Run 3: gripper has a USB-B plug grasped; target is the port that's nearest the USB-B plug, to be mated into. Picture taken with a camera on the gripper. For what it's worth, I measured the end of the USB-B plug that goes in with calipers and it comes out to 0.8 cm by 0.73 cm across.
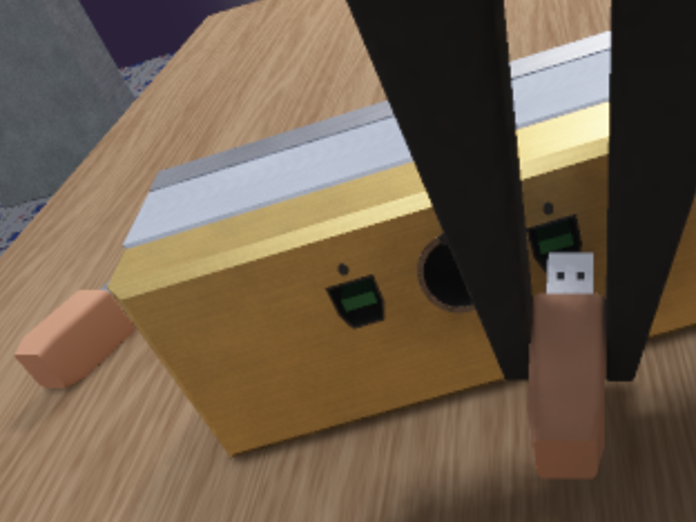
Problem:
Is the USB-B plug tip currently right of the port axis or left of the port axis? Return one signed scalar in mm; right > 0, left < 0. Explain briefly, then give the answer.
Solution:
Tip at [571, 269], port at [556, 245]
Gap along the axis ≈ 10.3 mm
Pushed straight in, it lands at [563, 244]
Its miss has a component of 7.2 px right
Scale that way ≈ 5.33 px/mm
Offset = 7.2 / 5.33 = 1.4 mm
So: 1.4
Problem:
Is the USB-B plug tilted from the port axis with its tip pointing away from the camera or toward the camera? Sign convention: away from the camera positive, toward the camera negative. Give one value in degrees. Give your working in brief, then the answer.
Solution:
Tip at [571, 269]
30 mm back along its center line: [567, 404]
If it were straight, that would be at [599, 357]
The difference has a component of 39.9 px away from the camera
At about 5.51 px/mm, that's 39.9 / 5.51 = 7.2 mm
Its back end leans asin(7.2 / 30) = 14° that way, so its tip points toward the camera
So: -14
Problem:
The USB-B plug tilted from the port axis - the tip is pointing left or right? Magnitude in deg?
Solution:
right, 14°
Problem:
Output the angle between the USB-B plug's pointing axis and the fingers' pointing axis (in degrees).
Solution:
90°
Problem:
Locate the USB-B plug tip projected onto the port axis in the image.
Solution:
[564, 270]
